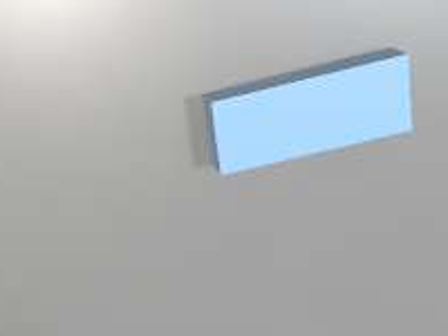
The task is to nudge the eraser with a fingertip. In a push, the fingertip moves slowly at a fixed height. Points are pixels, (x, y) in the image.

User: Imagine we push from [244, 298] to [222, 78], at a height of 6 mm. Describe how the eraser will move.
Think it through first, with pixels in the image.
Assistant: In the image, it goes mostly up.
The center of mass is at [305, 111].
The push's line passes left of the center of mass.
Pushing up, left of the center of mass, turns it clockwise.
Answer: It slides, and turns clockwise by about 50° (seen from above).
